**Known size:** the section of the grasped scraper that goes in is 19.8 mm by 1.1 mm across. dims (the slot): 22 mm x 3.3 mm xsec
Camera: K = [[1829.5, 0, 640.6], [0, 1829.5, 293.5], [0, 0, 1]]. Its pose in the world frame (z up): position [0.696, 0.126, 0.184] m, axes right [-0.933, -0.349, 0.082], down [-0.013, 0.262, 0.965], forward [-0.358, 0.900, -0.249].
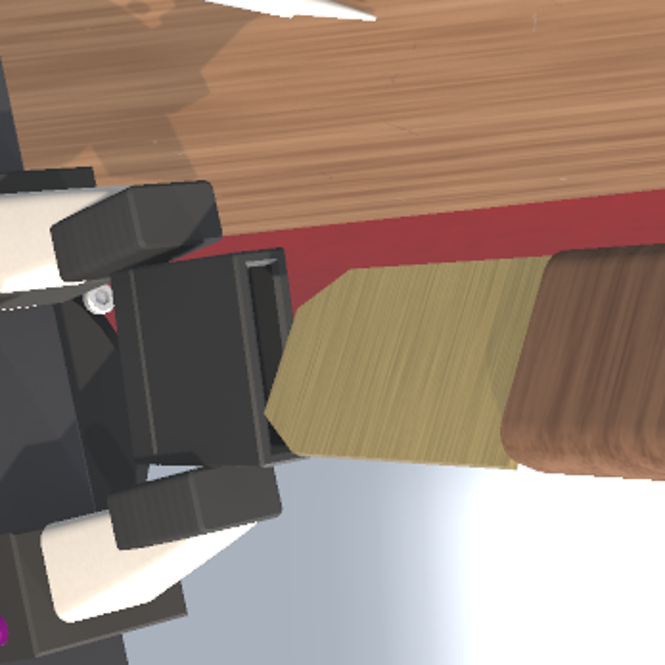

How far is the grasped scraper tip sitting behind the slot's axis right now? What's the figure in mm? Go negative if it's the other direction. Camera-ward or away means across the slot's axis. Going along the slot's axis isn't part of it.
-13.6
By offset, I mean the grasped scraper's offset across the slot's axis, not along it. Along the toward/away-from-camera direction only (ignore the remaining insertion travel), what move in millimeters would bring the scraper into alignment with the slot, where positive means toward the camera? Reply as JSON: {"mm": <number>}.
{"mm": -13.6}
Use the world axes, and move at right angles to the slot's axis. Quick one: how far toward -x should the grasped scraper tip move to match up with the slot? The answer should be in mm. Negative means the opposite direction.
12.6
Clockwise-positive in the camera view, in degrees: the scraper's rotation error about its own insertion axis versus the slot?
28°
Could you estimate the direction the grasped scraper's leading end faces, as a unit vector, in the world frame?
[0.38, 0.90, -0.21]
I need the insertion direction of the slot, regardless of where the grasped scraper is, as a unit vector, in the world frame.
[0.35, 0.92, -0.18]
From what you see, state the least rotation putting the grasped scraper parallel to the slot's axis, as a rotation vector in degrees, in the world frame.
[2, 0, 2]
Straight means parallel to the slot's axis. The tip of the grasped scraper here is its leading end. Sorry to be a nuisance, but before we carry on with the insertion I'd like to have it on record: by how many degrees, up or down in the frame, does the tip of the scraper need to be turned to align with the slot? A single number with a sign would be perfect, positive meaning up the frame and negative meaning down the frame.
-2°
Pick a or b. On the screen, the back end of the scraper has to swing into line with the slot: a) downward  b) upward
b
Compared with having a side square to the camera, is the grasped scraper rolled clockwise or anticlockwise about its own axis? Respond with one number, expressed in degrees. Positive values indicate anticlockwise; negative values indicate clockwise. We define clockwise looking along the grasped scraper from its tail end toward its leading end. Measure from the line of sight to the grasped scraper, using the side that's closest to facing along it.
-20
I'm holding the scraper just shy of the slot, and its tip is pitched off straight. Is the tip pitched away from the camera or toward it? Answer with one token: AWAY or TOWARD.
TOWARD
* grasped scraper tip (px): [282, 361]
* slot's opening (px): [274, 356]
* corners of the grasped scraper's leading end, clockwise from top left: [297, 308], [301, 310], [268, 415], [263, 413]
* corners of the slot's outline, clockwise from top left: [250, 266], [274, 263], [297, 445], [274, 449]
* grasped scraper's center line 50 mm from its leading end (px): [605, 360]
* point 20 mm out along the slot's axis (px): [366, 350]
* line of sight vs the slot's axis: 30 degrees
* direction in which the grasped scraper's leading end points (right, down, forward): [-0.69, 0.03, 0.72]
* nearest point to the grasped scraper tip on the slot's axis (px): [391, 349]
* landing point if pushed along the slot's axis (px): [170, 368]
